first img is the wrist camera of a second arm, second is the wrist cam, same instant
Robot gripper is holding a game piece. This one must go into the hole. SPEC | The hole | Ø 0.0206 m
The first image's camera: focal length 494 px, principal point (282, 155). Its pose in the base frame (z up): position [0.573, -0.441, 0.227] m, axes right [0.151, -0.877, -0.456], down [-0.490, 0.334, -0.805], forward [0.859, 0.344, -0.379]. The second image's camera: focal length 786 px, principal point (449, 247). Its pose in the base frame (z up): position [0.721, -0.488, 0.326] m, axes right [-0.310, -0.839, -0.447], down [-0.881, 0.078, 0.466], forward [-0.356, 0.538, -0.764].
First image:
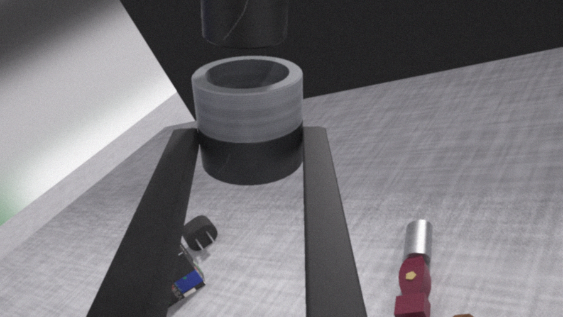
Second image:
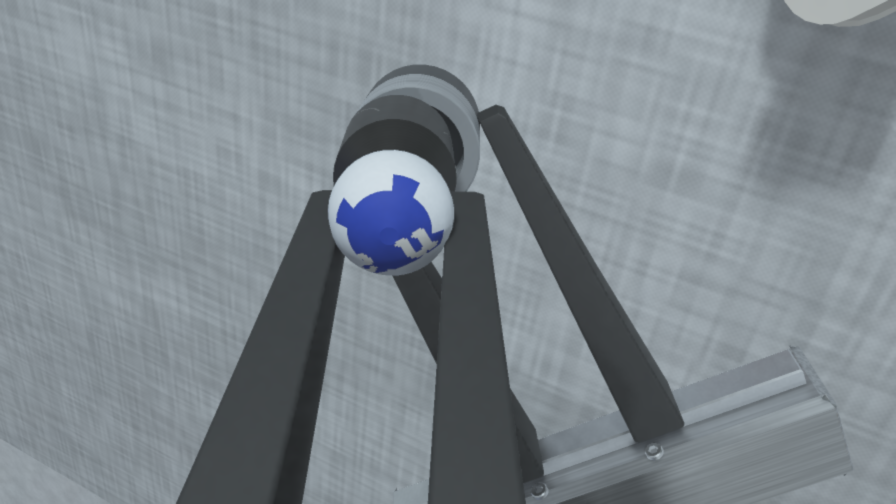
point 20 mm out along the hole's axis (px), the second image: (402, 185)
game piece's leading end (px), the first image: (244, 35)
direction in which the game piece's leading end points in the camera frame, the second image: [-0.03, -0.38, 0.92]
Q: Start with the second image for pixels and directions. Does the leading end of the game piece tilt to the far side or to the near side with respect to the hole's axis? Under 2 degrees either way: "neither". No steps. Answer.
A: neither
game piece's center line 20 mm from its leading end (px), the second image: (394, 180)
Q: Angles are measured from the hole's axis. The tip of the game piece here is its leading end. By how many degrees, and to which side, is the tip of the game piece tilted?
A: 4° to the left
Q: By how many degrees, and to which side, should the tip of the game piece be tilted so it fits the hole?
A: 4° to the right
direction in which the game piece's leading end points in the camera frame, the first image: [-0.03, 0.86, 0.52]
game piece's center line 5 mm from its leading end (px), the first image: (244, 15)
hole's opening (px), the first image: (247, 72)
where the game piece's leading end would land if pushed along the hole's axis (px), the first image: (247, 67)
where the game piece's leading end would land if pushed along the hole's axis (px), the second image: (402, 137)
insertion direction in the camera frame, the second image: [0.04, -0.39, 0.92]
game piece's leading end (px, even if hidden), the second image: (398, 148)
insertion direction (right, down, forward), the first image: [0.03, 0.87, 0.49]
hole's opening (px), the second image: (412, 153)
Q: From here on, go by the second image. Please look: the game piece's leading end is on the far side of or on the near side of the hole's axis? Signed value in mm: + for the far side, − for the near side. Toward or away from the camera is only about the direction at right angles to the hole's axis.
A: -2.5
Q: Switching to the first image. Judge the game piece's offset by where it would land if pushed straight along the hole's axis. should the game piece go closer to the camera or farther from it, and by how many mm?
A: closer to the camera, 3.8 mm
